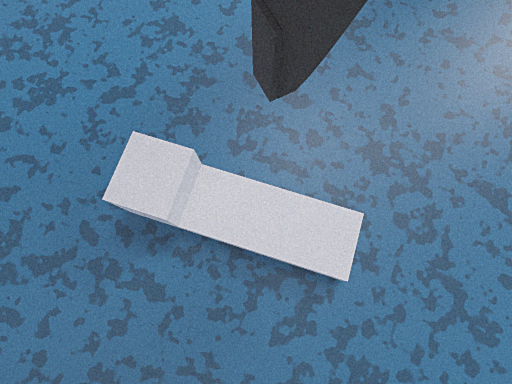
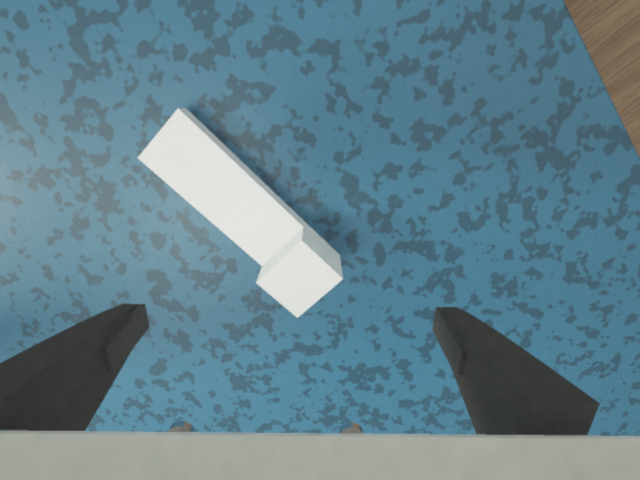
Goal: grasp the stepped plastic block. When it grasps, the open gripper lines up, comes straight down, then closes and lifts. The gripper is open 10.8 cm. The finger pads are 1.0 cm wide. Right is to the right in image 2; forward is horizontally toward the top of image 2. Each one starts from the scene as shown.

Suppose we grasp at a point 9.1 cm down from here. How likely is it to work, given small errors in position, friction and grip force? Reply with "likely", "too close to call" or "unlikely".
unlikely

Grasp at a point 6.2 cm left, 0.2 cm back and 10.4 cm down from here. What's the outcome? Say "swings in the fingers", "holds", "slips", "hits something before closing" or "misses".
hits something before closing

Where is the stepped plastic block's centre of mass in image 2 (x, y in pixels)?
[264, 230]

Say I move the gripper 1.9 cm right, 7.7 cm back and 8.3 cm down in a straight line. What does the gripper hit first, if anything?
Nothing

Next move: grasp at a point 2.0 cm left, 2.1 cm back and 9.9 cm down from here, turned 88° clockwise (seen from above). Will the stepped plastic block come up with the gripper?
No

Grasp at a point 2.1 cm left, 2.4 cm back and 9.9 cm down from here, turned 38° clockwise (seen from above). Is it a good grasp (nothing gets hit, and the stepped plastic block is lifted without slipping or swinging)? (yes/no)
yes

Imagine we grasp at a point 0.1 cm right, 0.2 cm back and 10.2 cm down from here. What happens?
It slips out as the fingers close.

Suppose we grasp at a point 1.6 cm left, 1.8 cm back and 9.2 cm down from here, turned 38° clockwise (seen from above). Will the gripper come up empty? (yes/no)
no

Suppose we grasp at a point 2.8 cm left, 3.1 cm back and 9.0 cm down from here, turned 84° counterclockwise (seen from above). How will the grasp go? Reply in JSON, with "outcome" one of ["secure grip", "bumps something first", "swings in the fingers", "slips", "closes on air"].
{"outcome": "slips"}

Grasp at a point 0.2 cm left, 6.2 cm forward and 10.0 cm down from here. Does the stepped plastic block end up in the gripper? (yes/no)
no
